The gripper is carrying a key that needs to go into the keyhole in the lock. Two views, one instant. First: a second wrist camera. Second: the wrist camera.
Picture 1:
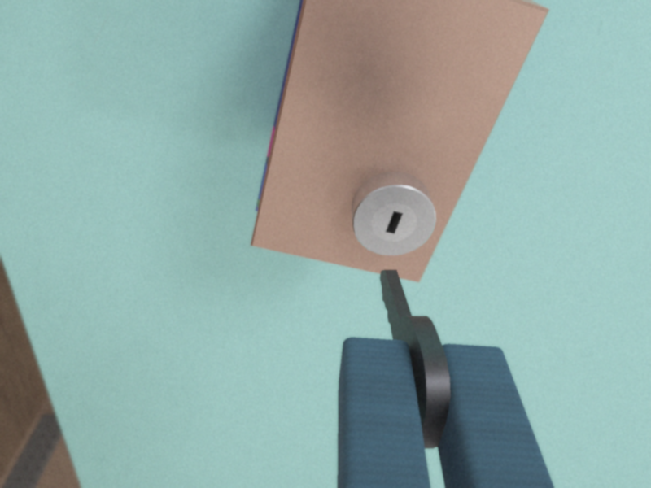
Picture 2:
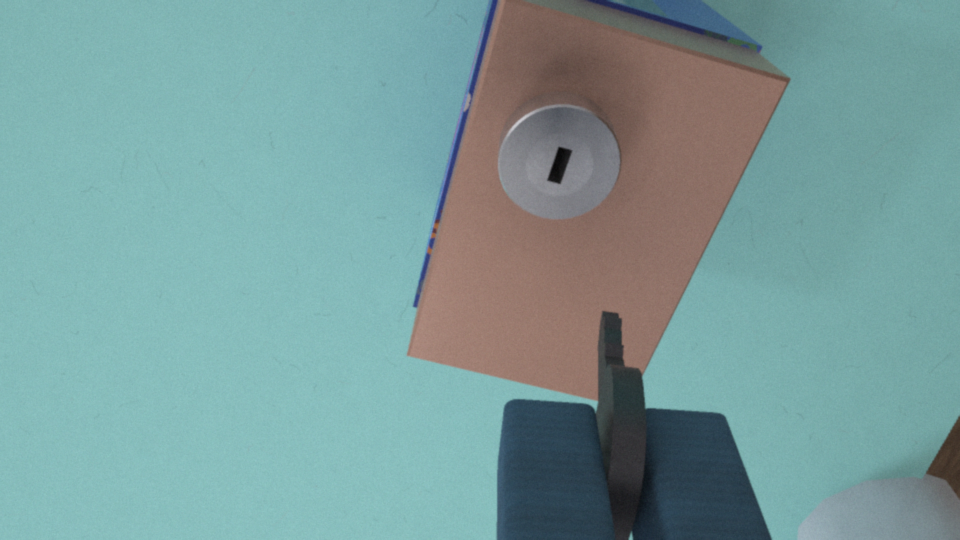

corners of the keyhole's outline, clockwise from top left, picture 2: (558, 146), (572, 150), (560, 184), (546, 180)
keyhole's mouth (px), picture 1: (394, 222)
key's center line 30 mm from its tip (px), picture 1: (418, 383)
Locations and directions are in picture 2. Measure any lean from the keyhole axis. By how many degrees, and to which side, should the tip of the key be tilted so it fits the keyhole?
5.4° to the left
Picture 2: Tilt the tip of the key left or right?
Left
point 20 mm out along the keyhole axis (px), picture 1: (401, 263)
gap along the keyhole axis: 38 mm
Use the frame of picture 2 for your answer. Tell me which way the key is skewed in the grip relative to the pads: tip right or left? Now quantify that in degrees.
right, 6.4°
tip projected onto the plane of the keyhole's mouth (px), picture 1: (374, 191)
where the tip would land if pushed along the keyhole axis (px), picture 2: (587, 212)
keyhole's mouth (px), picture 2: (559, 165)
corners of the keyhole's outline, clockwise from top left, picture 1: (393, 210), (403, 213), (394, 234), (385, 231)
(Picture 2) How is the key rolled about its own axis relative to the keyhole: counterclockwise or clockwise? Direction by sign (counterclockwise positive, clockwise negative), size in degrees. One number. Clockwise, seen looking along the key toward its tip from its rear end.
11.0
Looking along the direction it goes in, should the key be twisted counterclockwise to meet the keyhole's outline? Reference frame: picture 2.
No.
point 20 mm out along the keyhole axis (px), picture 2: (565, 209)
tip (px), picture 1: (385, 274)
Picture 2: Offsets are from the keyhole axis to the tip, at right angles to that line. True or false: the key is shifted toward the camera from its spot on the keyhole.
False
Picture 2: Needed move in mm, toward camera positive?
11 mm
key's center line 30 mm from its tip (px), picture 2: (614, 459)
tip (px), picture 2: (609, 317)
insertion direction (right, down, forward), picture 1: [0.01, -0.57, 0.82]
